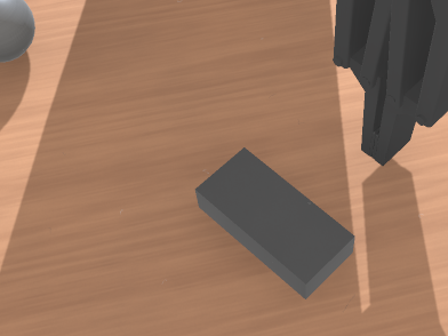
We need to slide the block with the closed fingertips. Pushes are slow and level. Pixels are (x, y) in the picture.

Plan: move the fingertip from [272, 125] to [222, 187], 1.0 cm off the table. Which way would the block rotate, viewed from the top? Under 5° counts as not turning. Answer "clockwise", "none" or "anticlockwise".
anticlockwise
